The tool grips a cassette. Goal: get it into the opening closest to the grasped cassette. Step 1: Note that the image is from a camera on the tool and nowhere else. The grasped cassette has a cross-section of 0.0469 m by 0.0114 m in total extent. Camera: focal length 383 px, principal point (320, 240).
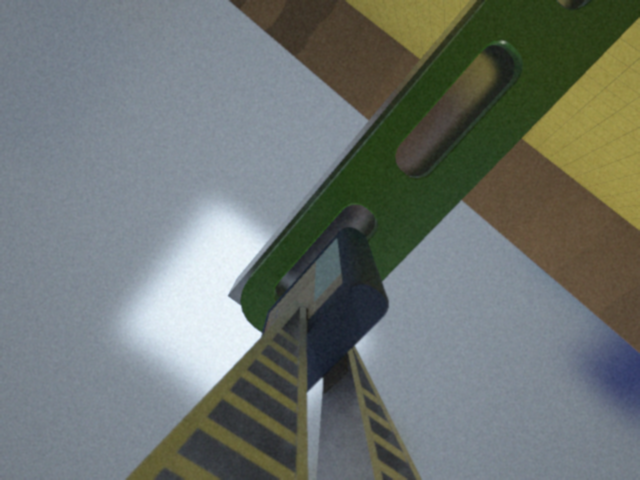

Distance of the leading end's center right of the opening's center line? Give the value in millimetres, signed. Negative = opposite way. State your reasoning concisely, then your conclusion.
Leading end at (315, 280), opening at (323, 260)
Gap along the axis ≈ 11.9 mm
Pushed straight in, it lands at (316, 267)
Its miss has a component of 7.5 px left
Scale that way ≈ 2.65 px/mm
Offset = 7.5 / 2.65 = 2.8 mm
Answer: -2.8

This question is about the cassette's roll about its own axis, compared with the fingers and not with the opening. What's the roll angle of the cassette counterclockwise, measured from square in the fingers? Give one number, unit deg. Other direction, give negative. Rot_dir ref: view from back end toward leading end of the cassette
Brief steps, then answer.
Across its leading end, its midline runs from (304, 272) to (326, 289)
Square in the fingers, that would run from (304, 272) to (326, 289)
So it's rolled about 0°
Answer: 0

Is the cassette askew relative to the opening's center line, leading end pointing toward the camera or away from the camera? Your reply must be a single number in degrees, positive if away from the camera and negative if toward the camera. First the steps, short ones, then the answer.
If it were straight, the cassette would be seen about 24° from end-on
It's seen about 24° from end-on
Its back end leans 24 - 24 = 0°
Answer: 0

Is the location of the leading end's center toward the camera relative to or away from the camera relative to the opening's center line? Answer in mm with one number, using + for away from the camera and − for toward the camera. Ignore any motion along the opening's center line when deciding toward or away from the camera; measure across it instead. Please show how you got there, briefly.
Leading end at (315, 280), opening at (323, 260)
Gap along the axis ≈ 11.9 mm
Pushed straight in, it lands at (316, 267)
Its miss has a component of 7.6 px away from the camera
Scale that way ≈ 2.47 px/mm
Offset = 7.6 / 2.47 = 3.1 mm
Answer: 3.1
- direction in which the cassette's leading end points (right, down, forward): [0.01, -0.31, 0.95]
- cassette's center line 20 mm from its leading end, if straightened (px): (314, 308)
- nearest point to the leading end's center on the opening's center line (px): (324, 272)
